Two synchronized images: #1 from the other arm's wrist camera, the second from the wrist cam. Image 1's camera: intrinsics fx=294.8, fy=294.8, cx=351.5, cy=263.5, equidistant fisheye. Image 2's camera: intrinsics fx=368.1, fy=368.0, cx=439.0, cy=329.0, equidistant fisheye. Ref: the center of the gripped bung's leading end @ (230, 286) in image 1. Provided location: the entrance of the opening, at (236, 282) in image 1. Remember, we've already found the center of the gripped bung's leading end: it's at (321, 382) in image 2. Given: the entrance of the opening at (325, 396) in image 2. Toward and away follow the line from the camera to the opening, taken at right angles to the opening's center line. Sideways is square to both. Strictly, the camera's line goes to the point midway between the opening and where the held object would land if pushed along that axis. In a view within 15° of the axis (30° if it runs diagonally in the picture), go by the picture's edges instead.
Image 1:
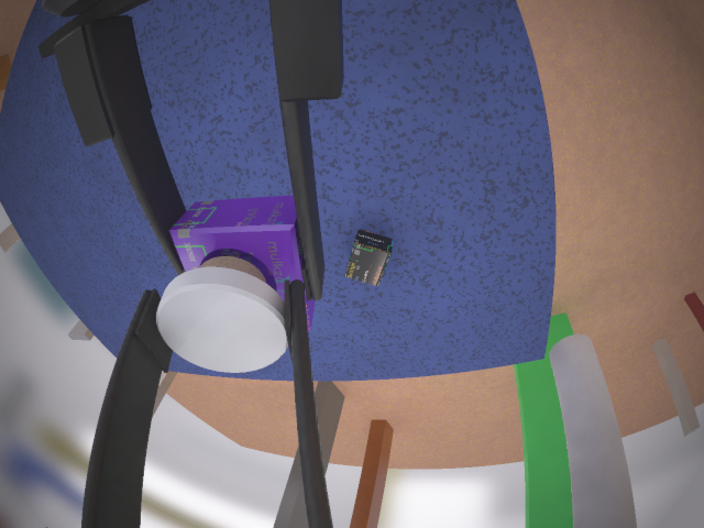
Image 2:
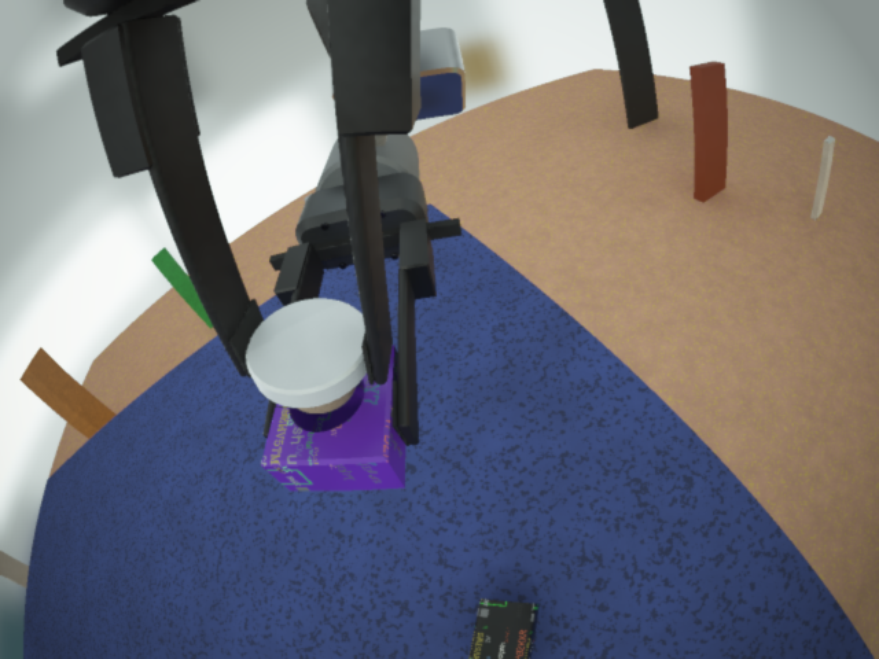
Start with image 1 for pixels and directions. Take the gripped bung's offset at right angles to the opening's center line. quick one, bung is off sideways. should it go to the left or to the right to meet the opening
to the right
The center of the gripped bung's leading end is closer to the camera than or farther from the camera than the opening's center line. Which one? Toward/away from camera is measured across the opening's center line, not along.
Closer
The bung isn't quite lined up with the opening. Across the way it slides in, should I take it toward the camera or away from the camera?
away
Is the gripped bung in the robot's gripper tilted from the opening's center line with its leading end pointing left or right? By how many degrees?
9° left
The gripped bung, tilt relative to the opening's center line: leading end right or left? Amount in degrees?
9° left
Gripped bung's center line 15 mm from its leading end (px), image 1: (224, 316)
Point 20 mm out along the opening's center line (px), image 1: (220, 321)
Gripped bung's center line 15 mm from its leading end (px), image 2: (311, 357)
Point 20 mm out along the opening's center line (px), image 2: (304, 362)
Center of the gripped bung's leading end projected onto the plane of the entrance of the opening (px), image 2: (326, 390)
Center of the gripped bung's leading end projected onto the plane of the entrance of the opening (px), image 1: (234, 277)
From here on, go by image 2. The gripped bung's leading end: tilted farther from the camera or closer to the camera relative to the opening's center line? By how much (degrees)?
7° farther
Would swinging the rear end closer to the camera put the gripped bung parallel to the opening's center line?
No
